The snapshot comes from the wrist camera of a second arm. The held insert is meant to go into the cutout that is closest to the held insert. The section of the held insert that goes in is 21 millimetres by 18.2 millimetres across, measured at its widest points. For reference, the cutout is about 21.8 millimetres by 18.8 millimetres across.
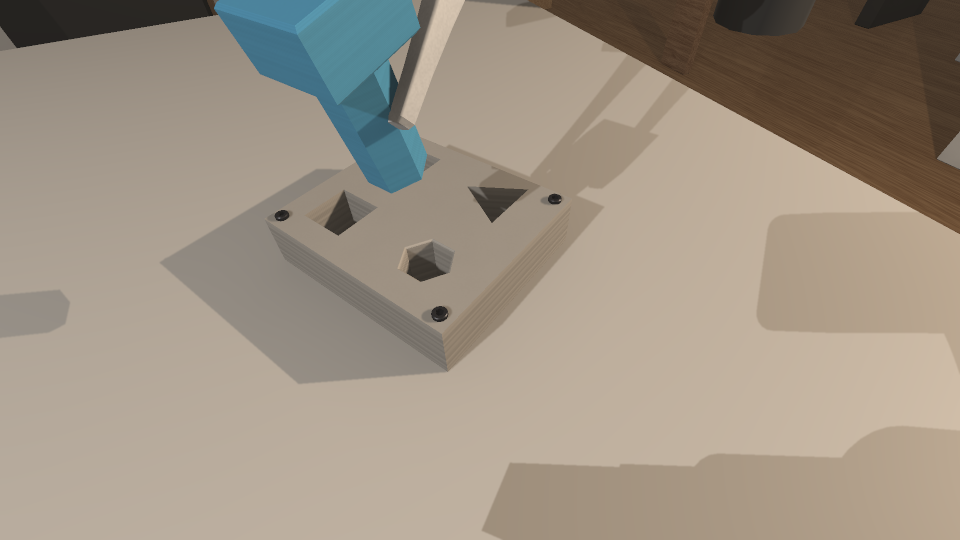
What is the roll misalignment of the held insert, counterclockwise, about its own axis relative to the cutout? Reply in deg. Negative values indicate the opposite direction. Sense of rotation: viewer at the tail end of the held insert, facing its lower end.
0
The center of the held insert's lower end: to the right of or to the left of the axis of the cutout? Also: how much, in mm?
Left, 4.1 mm
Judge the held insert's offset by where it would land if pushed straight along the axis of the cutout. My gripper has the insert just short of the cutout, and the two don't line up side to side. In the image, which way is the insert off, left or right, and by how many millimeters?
Left, 4.1 mm
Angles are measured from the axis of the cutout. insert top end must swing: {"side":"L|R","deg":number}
{"side":"R","deg":12}
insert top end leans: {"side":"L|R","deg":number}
{"side":"L","deg":12}
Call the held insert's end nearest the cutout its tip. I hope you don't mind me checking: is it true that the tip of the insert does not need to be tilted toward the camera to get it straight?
No
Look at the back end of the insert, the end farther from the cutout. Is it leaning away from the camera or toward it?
Toward it
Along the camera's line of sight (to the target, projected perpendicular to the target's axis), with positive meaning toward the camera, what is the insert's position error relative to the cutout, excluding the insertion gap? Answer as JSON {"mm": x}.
{"mm": -4.2}
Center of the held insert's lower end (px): (397, 168)
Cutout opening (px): (426, 259)
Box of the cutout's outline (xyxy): [400, 240, 452, 279]
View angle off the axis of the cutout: 45°
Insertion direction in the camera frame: [0.03, 0.68, 0.74]
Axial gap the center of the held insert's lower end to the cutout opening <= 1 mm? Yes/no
No
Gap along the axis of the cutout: 39.2 mm
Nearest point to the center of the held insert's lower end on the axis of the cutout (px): (412, 173)
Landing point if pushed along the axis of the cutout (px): (414, 253)
